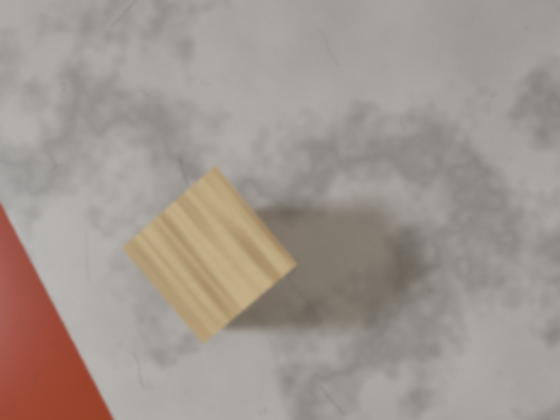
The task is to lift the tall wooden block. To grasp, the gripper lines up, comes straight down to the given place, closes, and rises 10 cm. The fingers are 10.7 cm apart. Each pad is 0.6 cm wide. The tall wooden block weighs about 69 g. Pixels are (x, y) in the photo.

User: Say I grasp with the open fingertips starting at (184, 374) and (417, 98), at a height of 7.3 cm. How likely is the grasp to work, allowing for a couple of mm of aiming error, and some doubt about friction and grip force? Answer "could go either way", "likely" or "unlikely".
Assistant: could go either way
